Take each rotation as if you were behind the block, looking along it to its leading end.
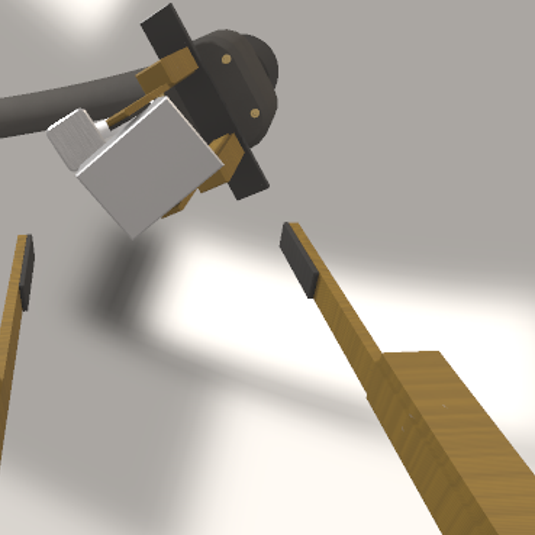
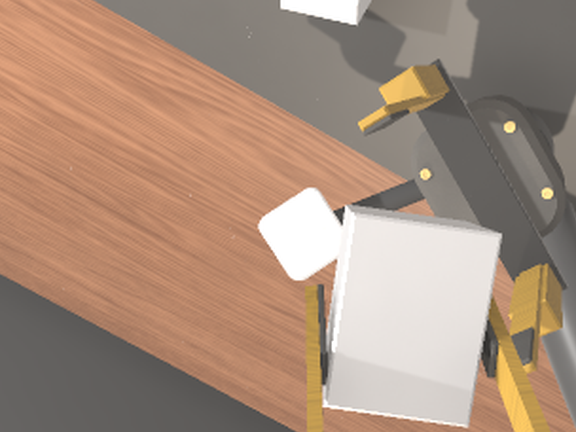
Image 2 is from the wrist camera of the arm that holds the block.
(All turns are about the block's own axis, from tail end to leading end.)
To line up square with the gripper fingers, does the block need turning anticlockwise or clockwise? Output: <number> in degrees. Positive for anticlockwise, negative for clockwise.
+10.8
